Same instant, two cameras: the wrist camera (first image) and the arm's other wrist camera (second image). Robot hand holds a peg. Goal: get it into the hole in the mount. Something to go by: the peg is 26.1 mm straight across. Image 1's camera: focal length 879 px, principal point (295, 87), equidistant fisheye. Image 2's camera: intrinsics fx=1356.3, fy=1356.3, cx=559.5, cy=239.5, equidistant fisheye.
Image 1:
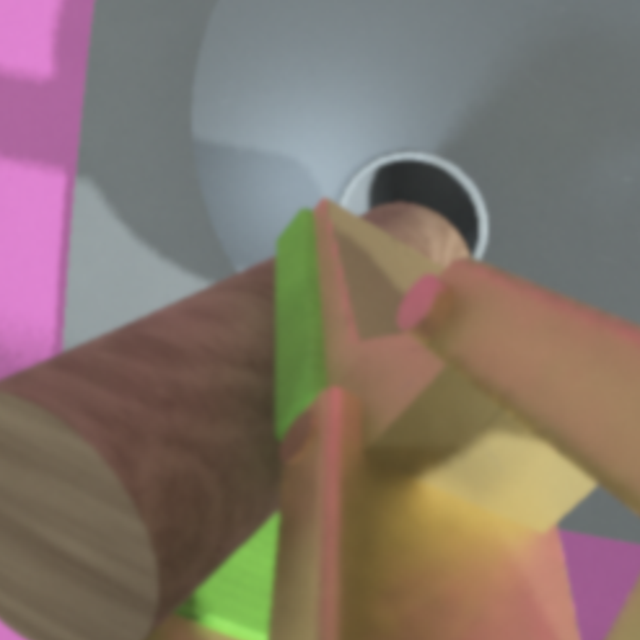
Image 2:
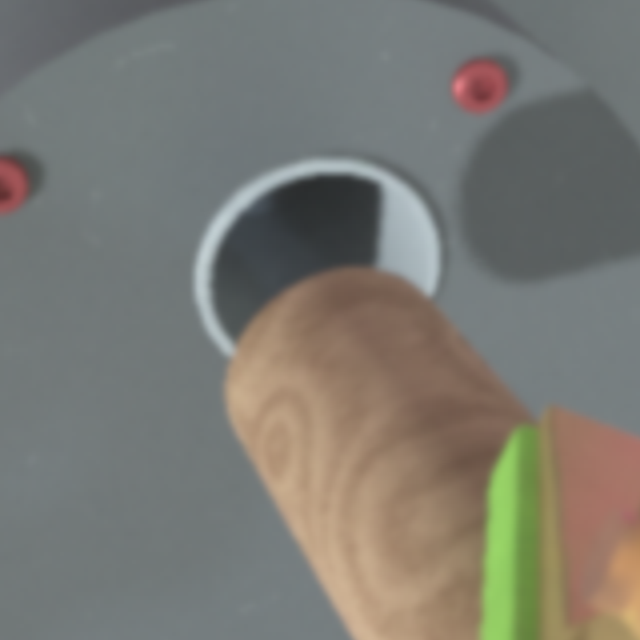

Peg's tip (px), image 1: (402, 273)
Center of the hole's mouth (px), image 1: (410, 227)
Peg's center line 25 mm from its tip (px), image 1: (352, 311)
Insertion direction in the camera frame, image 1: [0.31, -0.09, 0.95]
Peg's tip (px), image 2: (338, 372)
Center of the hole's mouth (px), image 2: (321, 276)
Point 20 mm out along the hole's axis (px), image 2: (362, 358)
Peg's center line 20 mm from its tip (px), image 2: (412, 476)
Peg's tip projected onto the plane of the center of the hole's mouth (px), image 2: (291, 270)
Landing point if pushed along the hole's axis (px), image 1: (425, 240)
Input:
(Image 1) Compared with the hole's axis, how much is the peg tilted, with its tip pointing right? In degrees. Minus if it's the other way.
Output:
6
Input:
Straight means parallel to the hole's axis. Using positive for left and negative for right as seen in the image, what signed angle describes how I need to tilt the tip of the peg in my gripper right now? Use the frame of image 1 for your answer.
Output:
6°
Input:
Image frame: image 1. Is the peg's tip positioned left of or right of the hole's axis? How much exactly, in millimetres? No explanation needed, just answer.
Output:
Right, 3 mm
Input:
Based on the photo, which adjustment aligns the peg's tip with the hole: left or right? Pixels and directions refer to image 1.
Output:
Left
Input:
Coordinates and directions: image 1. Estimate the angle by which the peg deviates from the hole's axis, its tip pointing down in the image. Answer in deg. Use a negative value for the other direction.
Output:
3
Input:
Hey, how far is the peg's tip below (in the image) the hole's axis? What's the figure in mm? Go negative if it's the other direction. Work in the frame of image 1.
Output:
2
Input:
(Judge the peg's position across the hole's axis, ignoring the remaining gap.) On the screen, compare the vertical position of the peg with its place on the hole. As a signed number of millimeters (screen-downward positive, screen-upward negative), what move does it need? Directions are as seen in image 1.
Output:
-2 mm
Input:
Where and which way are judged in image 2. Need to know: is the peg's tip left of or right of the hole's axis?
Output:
Left
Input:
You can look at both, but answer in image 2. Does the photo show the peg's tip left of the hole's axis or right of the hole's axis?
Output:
Left
